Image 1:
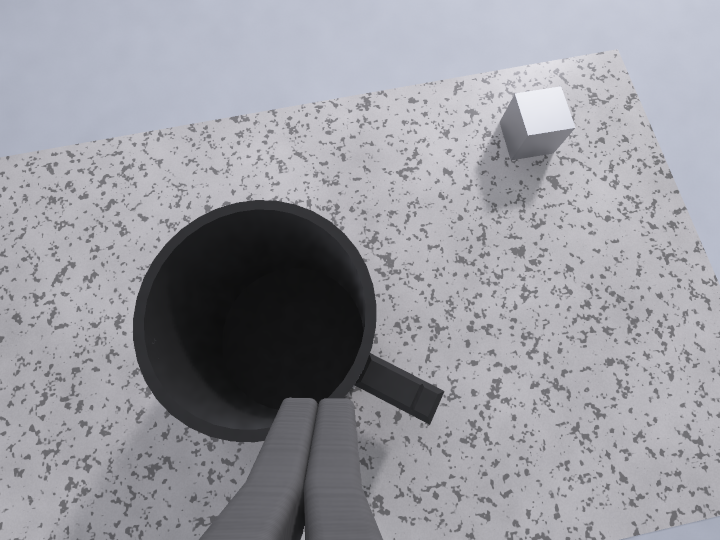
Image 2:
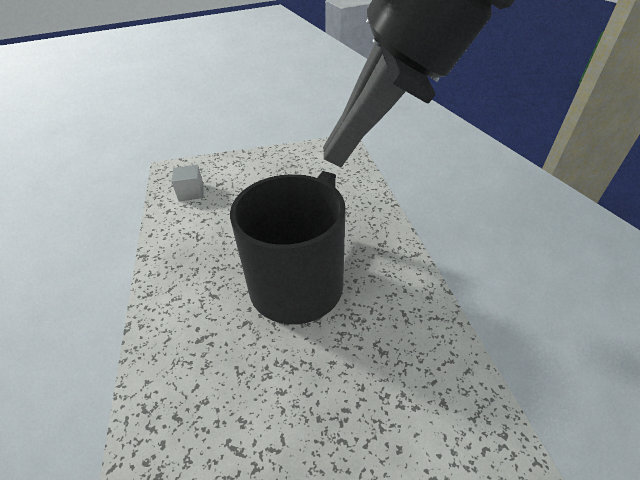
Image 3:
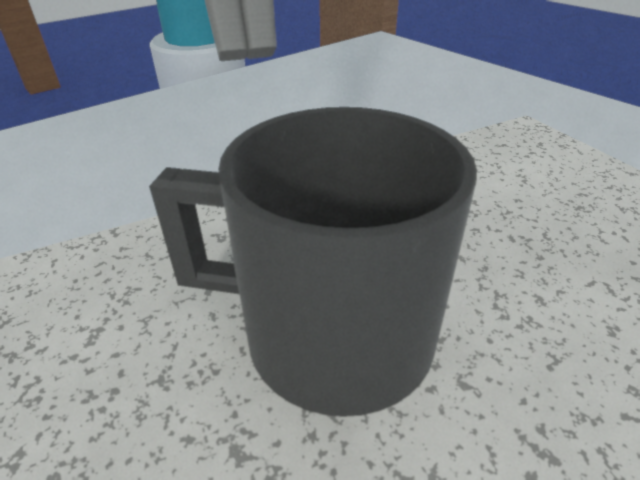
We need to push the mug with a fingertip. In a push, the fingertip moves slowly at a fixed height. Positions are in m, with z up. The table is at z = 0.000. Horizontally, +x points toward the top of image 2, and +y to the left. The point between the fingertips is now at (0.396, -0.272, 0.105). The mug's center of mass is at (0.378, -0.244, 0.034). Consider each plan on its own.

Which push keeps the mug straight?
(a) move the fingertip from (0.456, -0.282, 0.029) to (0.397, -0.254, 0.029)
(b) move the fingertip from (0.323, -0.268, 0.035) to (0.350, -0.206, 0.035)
(a)

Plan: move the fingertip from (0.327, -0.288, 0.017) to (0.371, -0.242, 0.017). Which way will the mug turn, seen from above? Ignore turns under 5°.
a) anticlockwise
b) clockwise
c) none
b

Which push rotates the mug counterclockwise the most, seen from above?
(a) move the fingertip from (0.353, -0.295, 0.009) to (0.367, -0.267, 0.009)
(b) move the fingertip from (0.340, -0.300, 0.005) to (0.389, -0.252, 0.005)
(b)

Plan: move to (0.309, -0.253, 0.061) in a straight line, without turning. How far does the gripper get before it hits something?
About 0.047 m

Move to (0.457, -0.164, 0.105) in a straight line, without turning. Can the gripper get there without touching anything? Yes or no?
Yes

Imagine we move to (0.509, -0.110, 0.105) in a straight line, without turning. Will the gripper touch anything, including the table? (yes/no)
no
